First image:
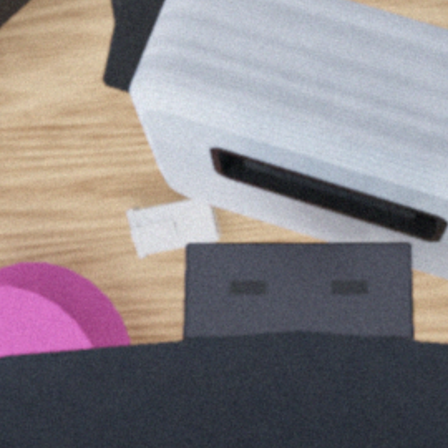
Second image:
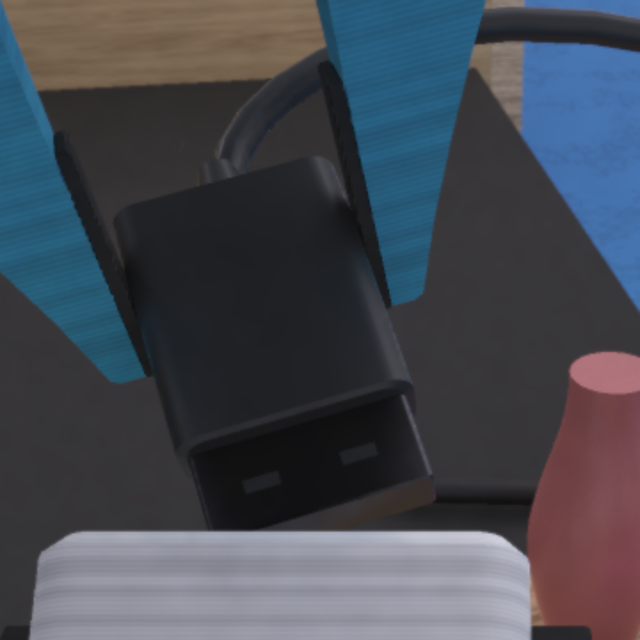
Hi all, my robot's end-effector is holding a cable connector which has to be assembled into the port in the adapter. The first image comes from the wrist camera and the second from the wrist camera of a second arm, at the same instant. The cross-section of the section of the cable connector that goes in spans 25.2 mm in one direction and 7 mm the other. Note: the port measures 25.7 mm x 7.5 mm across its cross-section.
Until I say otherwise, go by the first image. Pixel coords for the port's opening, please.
(326, 195)
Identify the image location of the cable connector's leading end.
(298, 250)
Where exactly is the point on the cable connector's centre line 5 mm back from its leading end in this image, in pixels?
(298, 292)
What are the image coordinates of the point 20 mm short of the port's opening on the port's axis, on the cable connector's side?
(269, 362)
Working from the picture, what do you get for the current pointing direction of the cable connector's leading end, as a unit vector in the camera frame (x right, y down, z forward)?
[0.00, -0.97, 0.23]
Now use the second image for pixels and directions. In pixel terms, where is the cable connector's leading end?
(327, 521)
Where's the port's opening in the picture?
(310, 566)
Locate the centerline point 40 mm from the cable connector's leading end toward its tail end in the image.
(236, 234)
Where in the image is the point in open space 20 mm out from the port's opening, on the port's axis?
(317, 400)
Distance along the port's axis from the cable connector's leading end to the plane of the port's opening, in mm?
6.3 mm
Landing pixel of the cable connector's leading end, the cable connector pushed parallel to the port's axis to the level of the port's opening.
(325, 574)
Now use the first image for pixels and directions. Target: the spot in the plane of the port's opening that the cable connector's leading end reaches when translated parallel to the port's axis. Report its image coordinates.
(315, 200)
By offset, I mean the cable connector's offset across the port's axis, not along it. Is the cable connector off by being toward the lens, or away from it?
Away from the lens, 2.8 mm.
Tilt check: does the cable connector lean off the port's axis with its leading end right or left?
left
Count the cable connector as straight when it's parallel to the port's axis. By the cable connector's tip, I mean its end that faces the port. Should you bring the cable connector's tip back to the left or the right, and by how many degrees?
The right, 18°
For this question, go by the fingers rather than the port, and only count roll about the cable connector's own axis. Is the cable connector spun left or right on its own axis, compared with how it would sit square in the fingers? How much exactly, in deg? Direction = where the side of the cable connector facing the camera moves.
0°
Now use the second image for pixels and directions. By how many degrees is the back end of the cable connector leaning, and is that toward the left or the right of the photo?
18°, toward the left.
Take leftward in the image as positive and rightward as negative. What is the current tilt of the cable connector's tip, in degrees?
-18°
